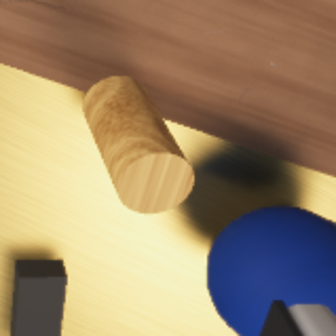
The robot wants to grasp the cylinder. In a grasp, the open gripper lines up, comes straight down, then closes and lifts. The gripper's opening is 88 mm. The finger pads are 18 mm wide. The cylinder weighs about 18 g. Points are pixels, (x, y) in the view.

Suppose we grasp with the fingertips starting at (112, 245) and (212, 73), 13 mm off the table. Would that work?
No.
